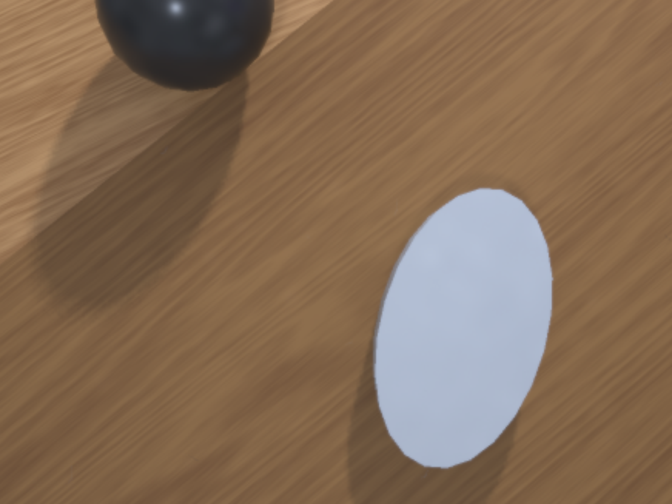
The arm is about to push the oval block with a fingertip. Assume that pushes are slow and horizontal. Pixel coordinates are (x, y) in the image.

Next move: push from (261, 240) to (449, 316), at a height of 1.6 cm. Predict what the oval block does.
It slides along with almost no turn.
